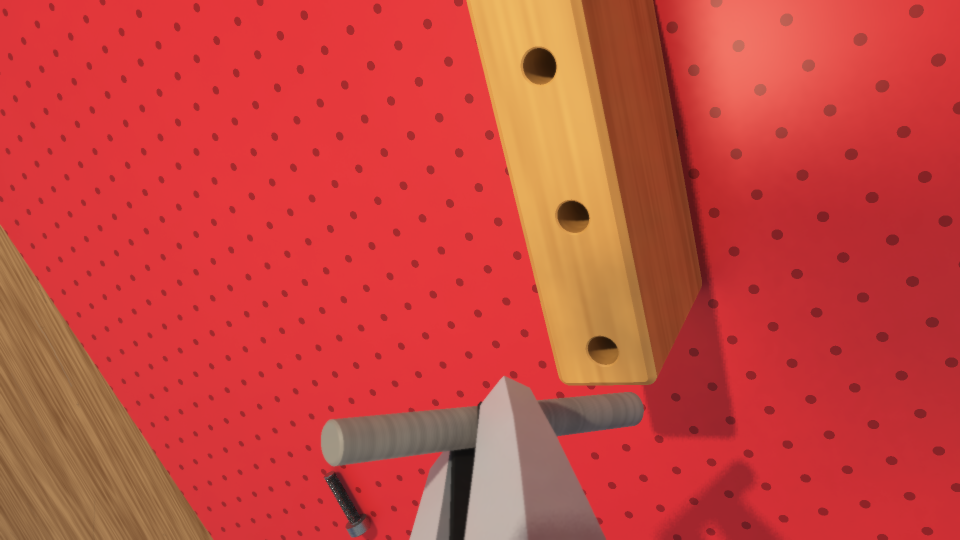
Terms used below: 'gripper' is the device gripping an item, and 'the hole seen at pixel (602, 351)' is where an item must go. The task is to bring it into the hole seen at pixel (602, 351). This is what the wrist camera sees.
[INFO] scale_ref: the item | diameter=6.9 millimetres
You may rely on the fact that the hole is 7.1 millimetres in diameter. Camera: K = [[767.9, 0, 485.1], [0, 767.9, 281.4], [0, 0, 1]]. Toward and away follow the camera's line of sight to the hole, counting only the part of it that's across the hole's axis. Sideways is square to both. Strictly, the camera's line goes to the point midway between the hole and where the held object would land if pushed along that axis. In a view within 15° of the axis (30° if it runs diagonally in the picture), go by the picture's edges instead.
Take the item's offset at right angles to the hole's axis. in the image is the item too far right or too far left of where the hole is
too far right
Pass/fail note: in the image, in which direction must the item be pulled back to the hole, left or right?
Left
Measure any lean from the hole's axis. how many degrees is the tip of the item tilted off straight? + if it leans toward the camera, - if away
-7°
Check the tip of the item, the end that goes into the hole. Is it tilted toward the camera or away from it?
Away from it
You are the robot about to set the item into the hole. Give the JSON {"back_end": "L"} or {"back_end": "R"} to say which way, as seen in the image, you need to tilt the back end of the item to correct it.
{"back_end": "R"}
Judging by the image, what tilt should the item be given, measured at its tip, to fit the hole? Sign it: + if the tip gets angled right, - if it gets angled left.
-33°
